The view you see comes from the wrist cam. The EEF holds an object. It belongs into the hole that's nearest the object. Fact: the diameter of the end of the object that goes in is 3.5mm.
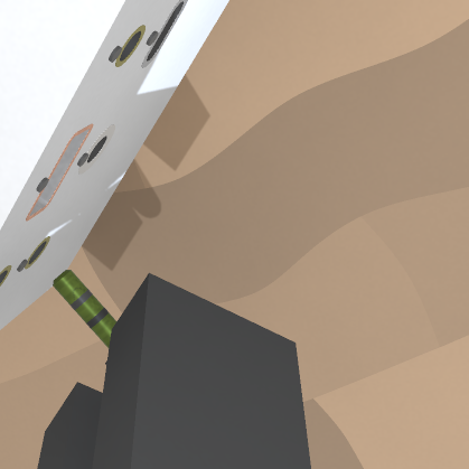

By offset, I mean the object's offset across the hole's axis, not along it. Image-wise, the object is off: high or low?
Low

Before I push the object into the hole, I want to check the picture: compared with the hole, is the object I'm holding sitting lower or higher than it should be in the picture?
lower

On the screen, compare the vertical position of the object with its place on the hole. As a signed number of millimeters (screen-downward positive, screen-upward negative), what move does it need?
-1 mm

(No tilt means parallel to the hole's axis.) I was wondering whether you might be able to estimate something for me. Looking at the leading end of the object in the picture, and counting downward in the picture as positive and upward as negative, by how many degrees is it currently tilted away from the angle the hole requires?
-12.2°

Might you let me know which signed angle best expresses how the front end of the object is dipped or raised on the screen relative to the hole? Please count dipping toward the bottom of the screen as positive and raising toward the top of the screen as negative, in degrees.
-12.2°

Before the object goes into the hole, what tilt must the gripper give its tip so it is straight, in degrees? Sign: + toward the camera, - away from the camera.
-9.9°

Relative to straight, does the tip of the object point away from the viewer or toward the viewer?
toward

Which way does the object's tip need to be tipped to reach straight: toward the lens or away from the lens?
Away from the lens, by 9.9°.
